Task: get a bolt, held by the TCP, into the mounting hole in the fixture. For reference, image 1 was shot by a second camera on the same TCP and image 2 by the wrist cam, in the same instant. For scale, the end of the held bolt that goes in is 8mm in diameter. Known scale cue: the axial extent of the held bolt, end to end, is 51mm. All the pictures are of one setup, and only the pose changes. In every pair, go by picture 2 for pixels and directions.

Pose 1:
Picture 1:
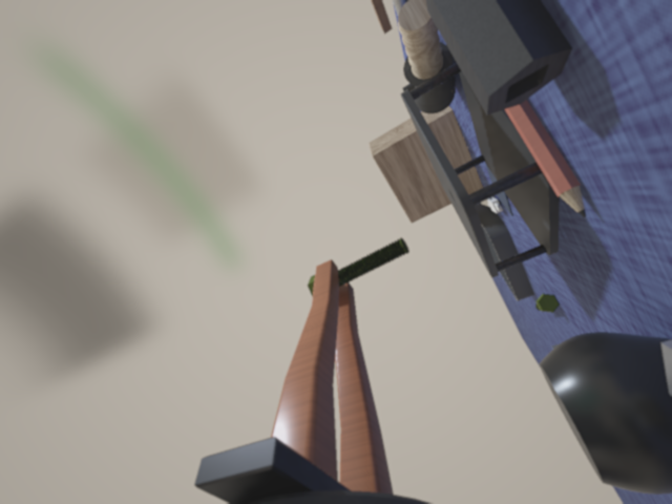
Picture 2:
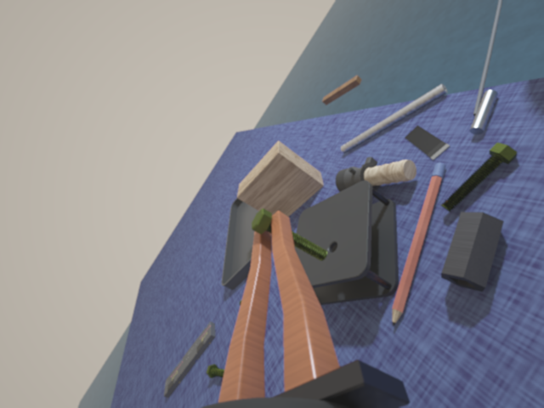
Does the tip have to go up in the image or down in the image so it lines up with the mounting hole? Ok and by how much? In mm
Up, 8.5 mm

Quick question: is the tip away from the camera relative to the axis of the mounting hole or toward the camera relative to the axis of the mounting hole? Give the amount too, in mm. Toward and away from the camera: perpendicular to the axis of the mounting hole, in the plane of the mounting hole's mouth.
Toward, 32.5 mm
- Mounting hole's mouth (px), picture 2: (332, 247)

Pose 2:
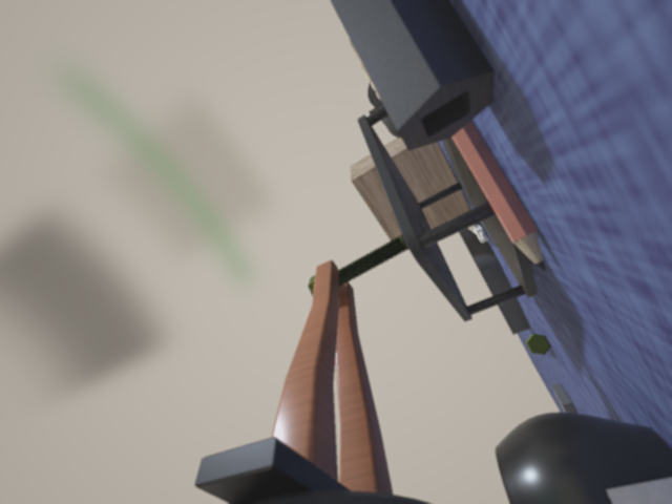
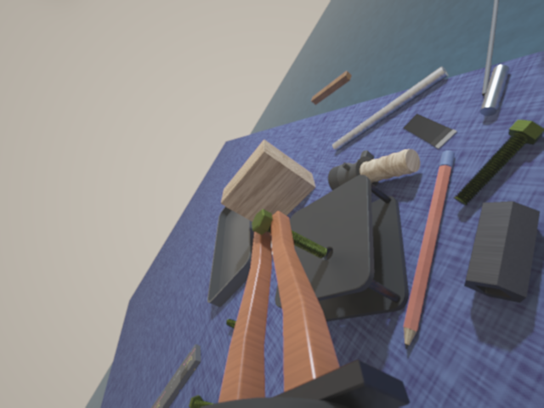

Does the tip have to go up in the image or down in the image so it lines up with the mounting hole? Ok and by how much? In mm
Up, 1.3 mm

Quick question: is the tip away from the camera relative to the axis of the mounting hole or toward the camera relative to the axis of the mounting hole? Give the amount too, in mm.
Toward, 2.1 mm
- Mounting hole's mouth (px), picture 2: (327, 253)

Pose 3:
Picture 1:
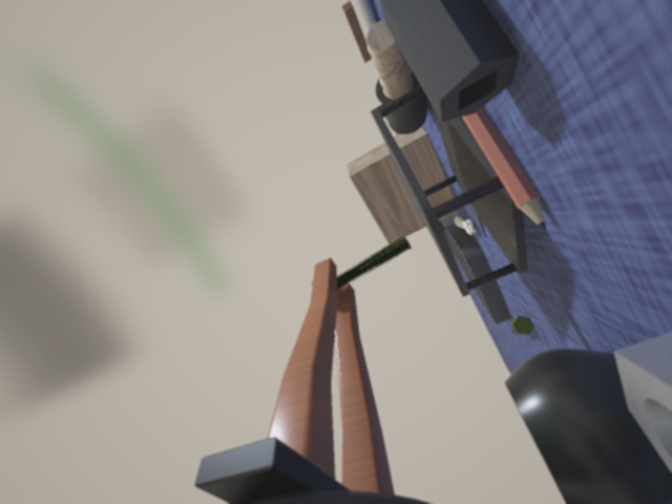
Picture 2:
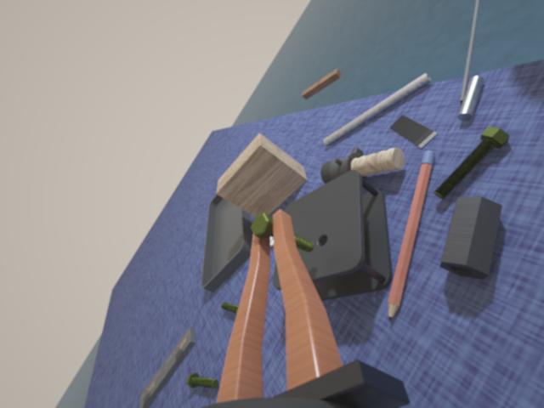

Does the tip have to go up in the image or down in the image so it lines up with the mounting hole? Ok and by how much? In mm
Up, 8.9 mm

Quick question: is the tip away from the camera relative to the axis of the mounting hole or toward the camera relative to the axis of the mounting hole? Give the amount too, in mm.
Toward, 7.0 mm
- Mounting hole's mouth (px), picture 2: (322, 240)

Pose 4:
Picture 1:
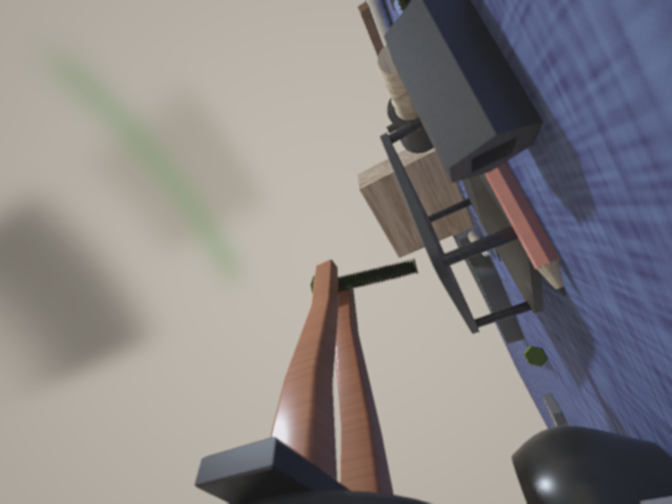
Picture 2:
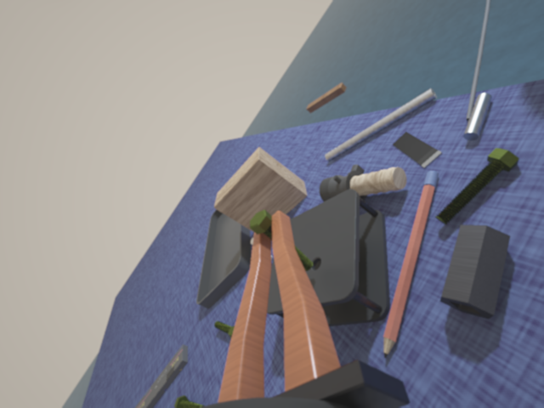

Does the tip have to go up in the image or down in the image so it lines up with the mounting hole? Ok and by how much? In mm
Up, 4.1 mm

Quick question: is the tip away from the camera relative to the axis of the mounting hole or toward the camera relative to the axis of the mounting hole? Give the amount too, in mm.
Toward, 5.8 mm
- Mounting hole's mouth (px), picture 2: (315, 263)
